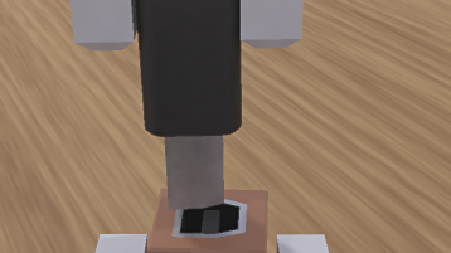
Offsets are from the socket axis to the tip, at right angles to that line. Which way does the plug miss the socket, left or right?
left
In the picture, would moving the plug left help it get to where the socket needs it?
No
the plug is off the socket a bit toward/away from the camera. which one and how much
away, 2.4 mm
